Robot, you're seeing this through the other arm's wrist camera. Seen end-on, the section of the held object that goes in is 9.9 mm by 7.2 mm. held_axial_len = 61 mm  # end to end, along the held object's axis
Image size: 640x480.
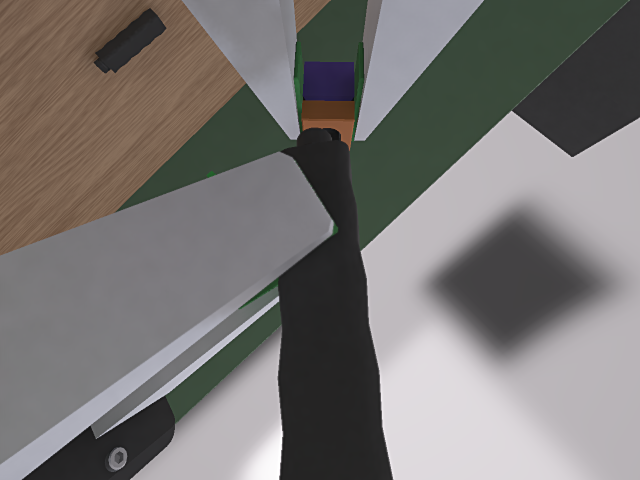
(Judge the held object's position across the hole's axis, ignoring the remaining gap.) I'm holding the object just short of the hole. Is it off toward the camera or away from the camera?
It's off toward the camera.
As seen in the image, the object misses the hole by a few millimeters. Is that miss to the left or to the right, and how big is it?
To the left, 3.0 mm
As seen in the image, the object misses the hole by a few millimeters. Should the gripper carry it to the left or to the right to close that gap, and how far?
To the right, 3.0 mm
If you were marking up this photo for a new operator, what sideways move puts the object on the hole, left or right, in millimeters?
Right, 3.0 mm
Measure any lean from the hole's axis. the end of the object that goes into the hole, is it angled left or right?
left
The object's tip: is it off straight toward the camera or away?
Away, by 10°.
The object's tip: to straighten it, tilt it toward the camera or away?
Toward, by 10°.
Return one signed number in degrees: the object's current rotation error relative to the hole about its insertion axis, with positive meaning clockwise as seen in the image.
-9
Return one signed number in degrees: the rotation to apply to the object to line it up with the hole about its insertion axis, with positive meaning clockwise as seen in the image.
9
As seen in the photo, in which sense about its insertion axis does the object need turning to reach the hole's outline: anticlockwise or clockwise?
clockwise
